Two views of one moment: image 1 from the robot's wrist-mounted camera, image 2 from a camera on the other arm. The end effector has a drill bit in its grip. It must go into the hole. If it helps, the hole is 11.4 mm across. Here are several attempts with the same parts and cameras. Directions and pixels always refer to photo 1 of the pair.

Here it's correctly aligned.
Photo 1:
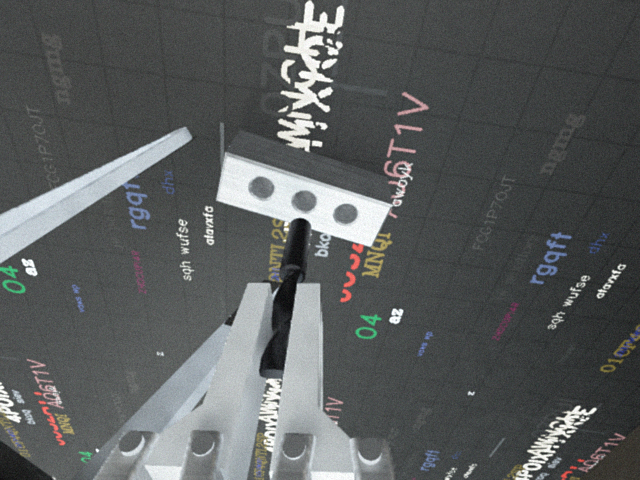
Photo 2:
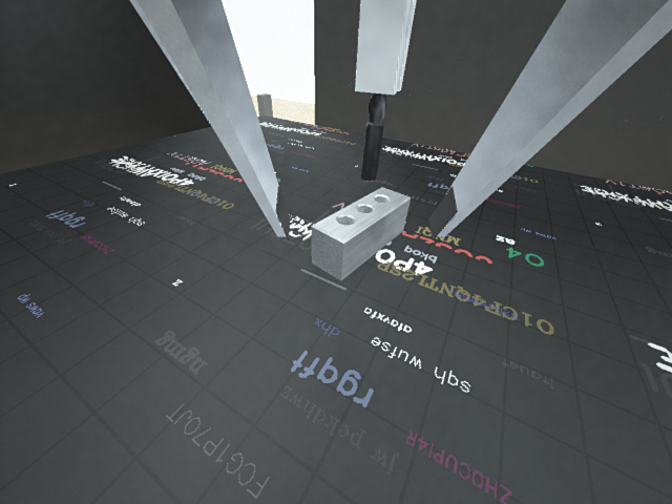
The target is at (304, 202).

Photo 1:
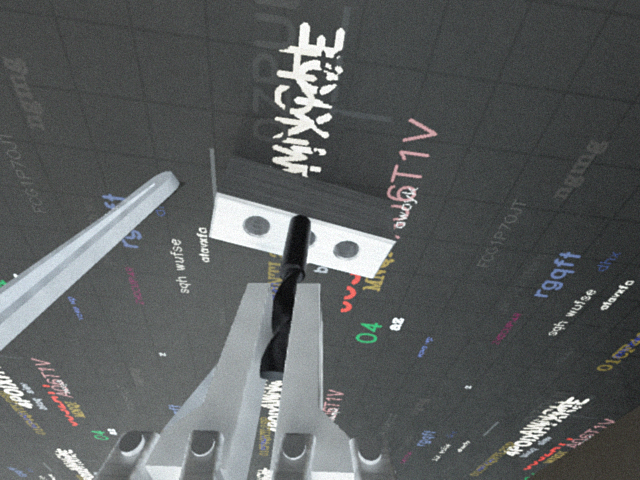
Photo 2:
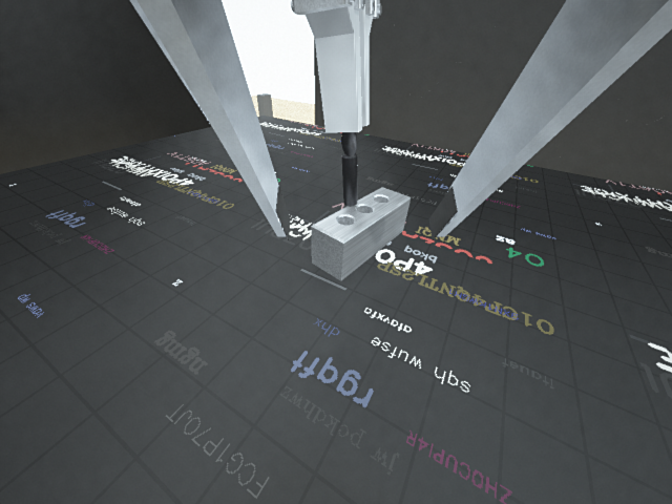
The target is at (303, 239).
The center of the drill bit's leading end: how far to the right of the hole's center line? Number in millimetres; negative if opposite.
-1.9

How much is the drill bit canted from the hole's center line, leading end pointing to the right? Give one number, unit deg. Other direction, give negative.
1

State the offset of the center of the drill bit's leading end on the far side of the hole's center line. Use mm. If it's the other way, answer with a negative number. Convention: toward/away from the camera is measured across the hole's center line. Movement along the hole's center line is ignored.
-10.2

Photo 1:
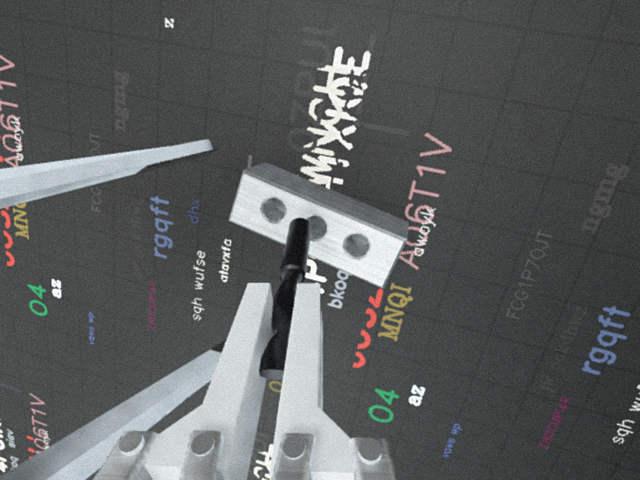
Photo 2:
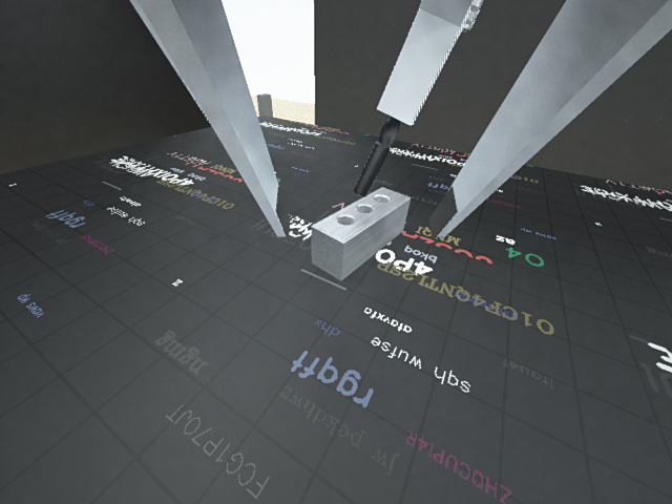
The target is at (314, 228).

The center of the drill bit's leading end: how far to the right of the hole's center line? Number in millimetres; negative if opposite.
-3.4

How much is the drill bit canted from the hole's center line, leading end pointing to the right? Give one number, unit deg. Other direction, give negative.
-10

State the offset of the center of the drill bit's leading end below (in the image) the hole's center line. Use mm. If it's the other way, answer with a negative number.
-3.8
